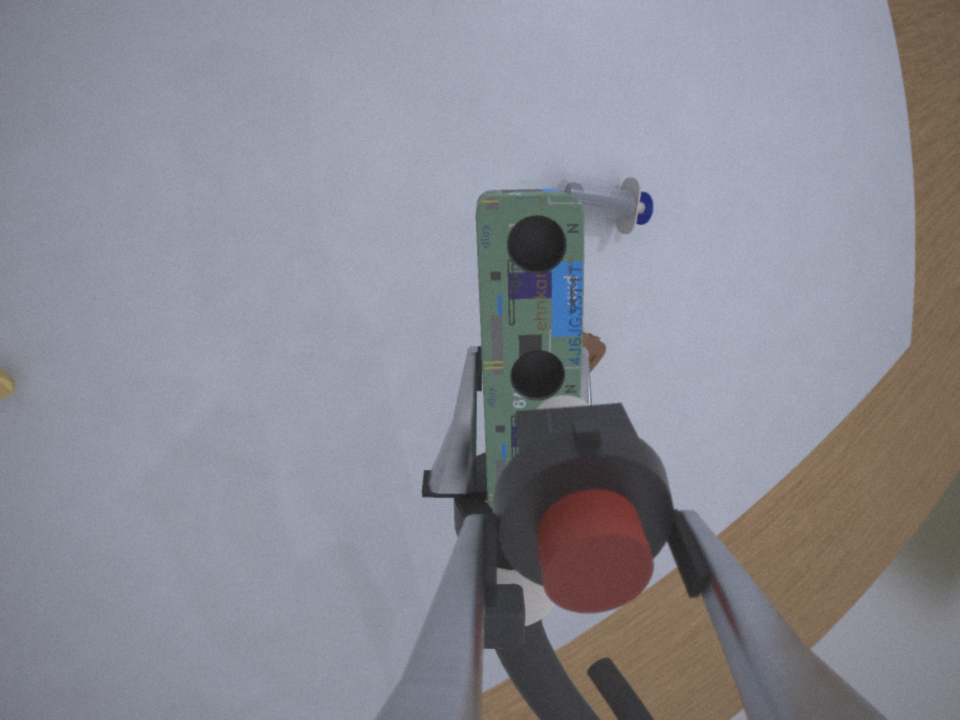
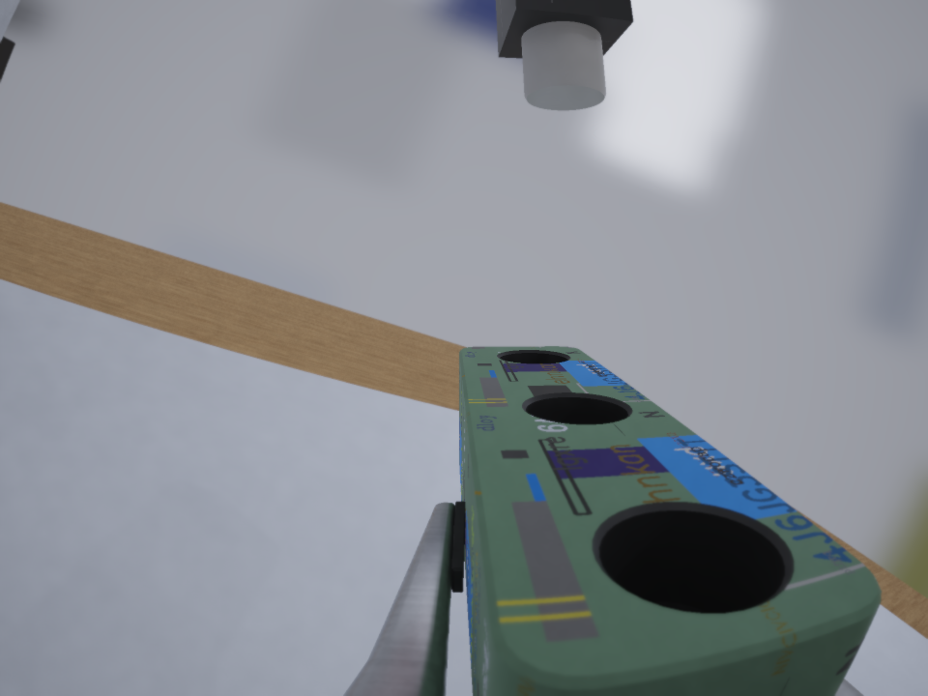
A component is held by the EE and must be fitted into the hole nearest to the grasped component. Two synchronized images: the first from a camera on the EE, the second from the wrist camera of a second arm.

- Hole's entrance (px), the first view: (537, 376)
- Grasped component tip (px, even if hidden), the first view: (562, 424)
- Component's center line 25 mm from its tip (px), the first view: (574, 470)
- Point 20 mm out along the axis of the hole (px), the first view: (542, 396)
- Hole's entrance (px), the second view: (577, 407)
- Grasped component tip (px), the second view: (565, 98)
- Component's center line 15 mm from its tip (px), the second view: (561, 43)
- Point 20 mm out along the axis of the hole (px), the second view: (581, 311)
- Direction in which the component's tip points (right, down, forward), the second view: [0.02, 0.99, 0.15]
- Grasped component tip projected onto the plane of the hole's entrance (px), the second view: (563, 388)
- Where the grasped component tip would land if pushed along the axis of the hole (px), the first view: (538, 341)
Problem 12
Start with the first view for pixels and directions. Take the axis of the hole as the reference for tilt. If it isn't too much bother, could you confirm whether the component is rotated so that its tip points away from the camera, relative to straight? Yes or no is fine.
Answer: Yes
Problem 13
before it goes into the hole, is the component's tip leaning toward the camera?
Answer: no
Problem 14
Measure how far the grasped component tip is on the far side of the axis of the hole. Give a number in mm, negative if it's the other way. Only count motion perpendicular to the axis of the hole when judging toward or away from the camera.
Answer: -14.8
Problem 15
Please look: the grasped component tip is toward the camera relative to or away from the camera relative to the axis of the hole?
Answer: Toward
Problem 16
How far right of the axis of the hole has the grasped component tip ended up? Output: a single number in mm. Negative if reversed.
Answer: 4.1
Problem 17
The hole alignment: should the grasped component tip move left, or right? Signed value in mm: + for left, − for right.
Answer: 4.1
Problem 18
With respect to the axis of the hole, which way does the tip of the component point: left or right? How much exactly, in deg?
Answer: 0.9 degrees right
